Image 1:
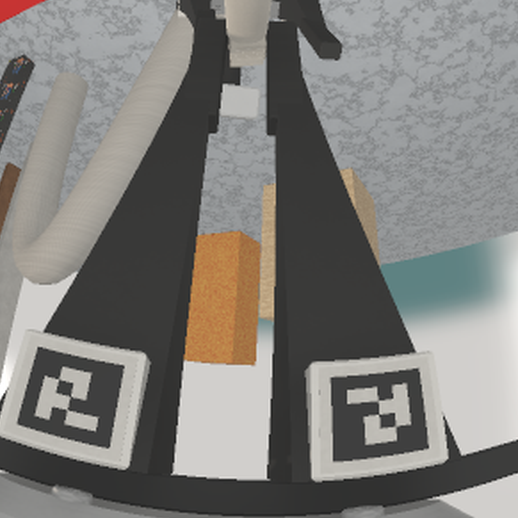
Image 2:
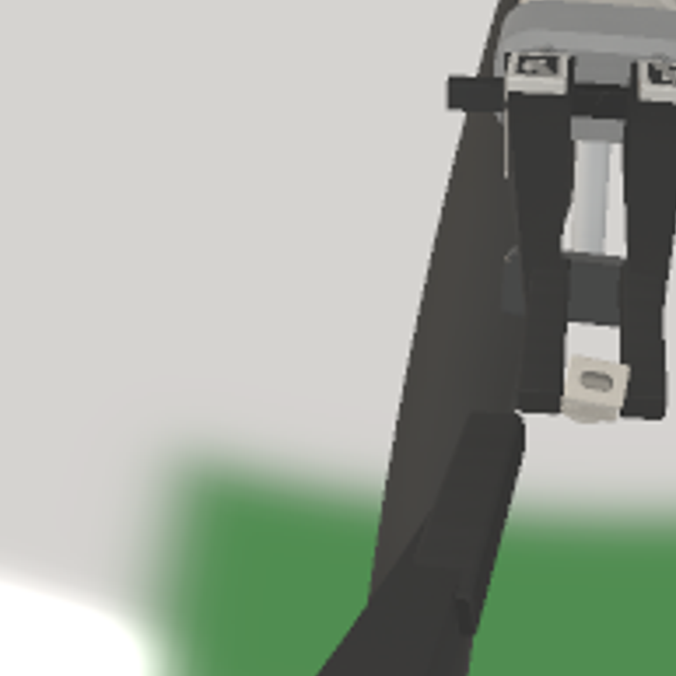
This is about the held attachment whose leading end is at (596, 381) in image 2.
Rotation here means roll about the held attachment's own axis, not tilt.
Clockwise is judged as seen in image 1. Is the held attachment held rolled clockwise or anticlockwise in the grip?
Anticlockwise
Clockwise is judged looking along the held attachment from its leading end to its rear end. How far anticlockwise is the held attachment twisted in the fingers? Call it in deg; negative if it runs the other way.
-8
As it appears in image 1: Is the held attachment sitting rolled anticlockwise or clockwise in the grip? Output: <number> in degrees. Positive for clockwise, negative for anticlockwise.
-8
